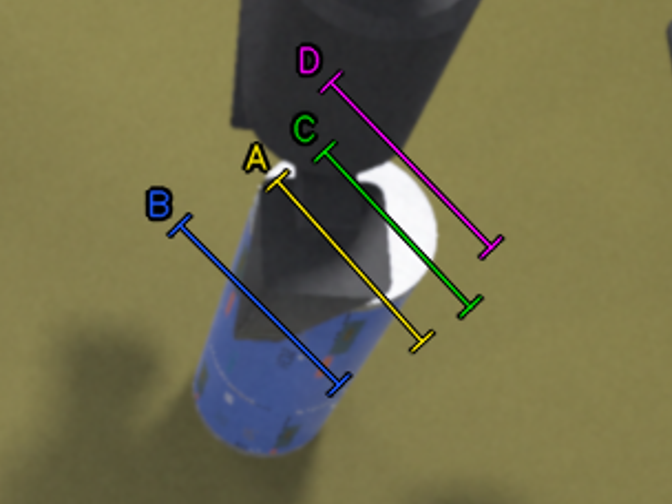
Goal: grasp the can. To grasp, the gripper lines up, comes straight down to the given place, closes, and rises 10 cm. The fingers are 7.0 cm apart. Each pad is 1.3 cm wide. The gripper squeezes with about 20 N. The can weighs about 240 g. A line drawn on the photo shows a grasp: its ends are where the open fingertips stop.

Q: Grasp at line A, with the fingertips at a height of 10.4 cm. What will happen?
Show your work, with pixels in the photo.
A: Open fingertips: [277, 180] and [422, 341]
Way in: clear.
The fingers overlap it by 3.0 cm from their tips.
Width at the pads: 5.2 cm
Once gripped, the pads press on it about 5° from head-on.
Weight: about 240 g
Center of mass: [295, 322], 1.0 cm horizontally from the middle of where it's gripped
The pads can hold that.
Answer: It's held firmly, and lifts cleanly.
